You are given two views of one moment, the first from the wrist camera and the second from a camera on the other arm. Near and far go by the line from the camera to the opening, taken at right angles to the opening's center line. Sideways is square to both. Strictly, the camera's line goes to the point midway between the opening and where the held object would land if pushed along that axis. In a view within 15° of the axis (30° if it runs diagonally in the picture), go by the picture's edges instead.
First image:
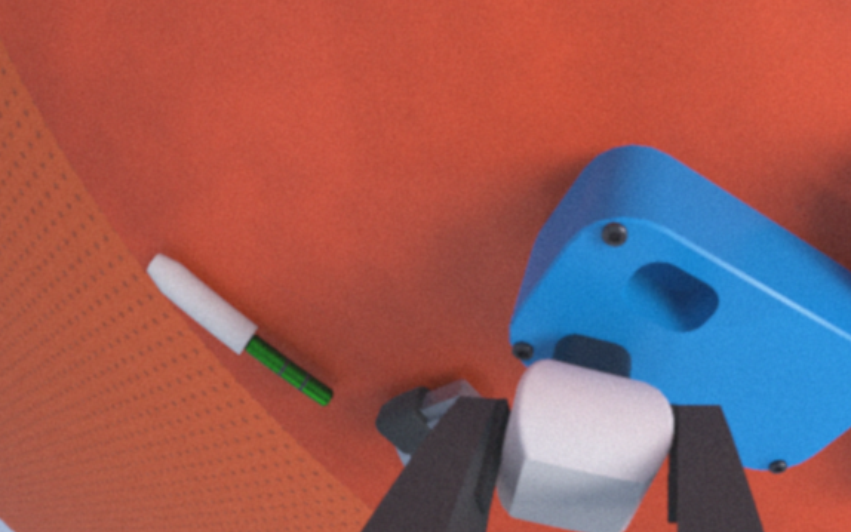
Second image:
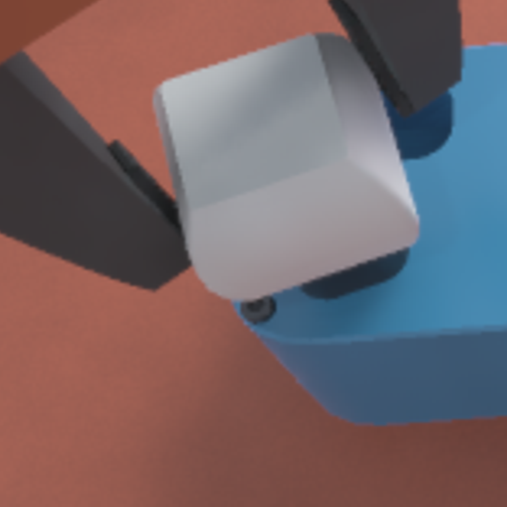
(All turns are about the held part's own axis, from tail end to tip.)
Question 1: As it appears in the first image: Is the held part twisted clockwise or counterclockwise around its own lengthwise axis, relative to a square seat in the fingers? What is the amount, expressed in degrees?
clockwise, 19 degrees
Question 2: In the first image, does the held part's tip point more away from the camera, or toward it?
away
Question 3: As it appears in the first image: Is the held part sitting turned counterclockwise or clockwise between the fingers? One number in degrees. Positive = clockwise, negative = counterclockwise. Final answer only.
19
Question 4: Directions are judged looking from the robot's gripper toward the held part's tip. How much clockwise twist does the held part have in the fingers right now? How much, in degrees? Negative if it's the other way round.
19
